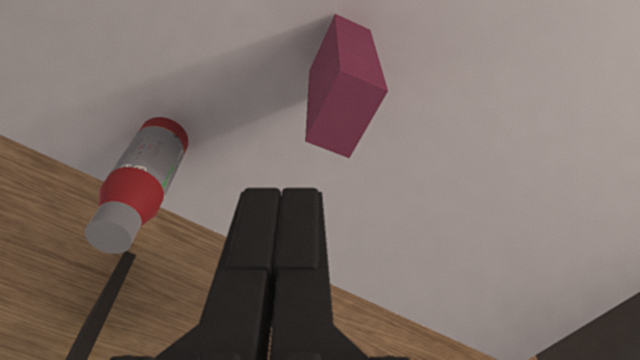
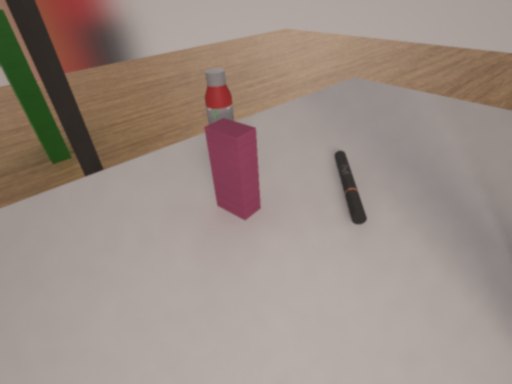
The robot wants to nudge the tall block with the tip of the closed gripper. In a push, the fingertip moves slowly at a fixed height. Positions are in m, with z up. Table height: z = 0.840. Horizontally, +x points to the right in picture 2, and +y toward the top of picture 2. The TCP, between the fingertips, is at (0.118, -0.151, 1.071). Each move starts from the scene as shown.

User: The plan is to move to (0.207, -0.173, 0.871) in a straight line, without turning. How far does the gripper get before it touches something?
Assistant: All the way

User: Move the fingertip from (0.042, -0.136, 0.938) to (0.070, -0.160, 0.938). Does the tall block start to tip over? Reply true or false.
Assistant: true

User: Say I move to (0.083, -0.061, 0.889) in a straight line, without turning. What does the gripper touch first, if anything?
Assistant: Nothing
